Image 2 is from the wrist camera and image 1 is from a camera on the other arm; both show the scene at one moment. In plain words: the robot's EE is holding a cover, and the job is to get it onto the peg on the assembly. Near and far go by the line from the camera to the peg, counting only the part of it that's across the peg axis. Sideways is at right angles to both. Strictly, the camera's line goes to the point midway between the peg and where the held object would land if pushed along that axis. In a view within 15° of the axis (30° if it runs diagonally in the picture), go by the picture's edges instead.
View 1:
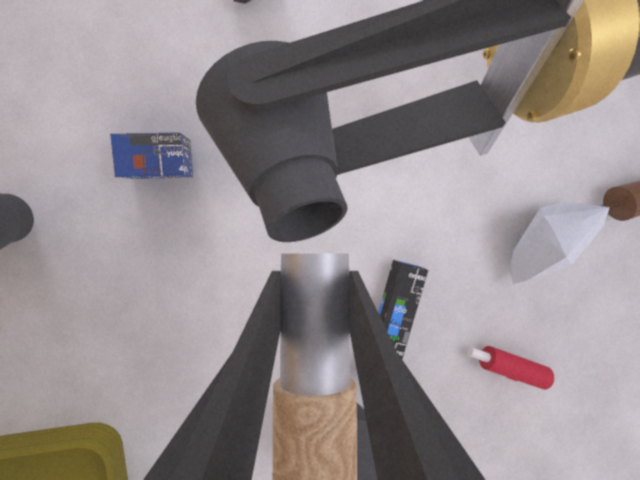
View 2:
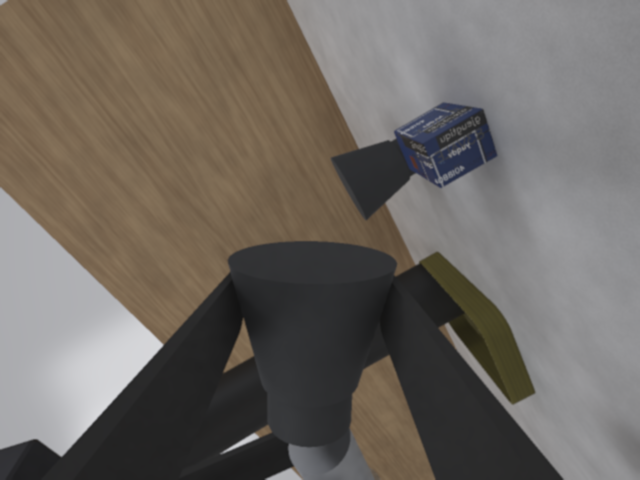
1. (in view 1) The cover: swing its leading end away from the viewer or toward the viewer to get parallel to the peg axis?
away
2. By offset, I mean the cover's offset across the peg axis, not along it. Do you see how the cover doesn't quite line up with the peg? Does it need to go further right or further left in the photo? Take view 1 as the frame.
It needs to go further right.
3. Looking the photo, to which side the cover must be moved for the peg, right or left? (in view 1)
Right
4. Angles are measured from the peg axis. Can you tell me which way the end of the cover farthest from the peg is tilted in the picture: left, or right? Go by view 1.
Left
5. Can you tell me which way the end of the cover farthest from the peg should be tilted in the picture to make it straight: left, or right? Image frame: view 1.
Right
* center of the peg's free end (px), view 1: [315, 253]
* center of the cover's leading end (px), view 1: [308, 222]
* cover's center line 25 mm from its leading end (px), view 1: [288, 169]
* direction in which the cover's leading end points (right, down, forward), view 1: [0.33, 0.87, -0.37]
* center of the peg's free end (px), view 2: [319, 440]
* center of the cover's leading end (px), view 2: [309, 416]
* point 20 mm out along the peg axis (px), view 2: [302, 410]
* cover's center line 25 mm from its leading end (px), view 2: [310, 356]
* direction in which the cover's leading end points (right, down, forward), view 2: [-0.02, 0.98, 0.20]
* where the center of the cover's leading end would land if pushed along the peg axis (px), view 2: [319, 433]
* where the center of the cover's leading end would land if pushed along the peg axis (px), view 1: [308, 253]
